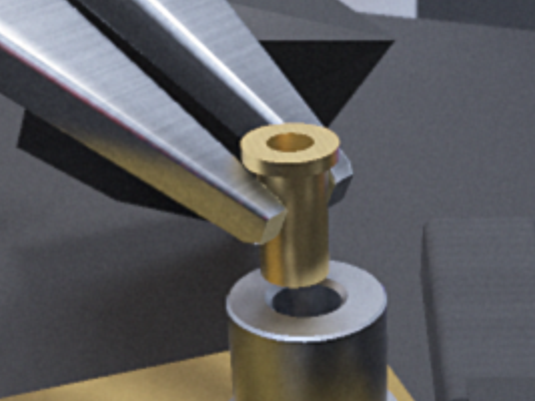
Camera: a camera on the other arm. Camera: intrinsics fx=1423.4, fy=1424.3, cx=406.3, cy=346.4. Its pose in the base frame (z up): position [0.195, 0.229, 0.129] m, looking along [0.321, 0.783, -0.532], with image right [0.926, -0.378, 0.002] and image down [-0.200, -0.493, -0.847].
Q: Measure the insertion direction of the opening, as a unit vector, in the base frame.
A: [0.00, 0.00, -1.00]

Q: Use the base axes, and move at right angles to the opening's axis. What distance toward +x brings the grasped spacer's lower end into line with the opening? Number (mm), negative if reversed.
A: 1

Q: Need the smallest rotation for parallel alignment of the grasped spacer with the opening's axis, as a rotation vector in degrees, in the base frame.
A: [0, 0, 0]

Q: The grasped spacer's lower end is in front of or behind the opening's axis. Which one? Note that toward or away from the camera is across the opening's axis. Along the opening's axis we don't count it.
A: behind

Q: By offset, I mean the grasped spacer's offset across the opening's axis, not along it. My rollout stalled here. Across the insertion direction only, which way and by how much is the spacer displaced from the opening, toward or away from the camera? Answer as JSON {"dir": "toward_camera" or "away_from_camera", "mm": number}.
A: {"dir": "away_from_camera", "mm": 1}

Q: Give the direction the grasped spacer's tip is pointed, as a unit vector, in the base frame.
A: [-0.01, -0.01, -1.00]

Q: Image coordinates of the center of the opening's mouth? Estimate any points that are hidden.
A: (306, 296)

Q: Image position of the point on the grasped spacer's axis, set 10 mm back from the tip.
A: (292, 200)

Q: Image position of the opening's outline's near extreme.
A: (307, 314)

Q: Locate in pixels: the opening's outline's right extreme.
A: (342, 294)

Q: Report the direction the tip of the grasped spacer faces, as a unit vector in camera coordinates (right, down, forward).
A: [-0.01, 0.85, 0.52]

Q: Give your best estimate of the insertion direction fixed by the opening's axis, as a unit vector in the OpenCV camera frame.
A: [0.00, 0.85, 0.53]

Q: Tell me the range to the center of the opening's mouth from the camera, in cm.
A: 18.5 cm

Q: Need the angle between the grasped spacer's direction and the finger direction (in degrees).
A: 66

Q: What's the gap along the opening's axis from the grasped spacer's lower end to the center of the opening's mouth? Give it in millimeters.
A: 3 mm

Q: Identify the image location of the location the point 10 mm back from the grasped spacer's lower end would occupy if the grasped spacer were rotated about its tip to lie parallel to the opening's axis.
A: (291, 200)

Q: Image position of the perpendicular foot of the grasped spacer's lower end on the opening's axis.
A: (305, 274)

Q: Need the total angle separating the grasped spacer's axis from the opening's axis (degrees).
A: 1
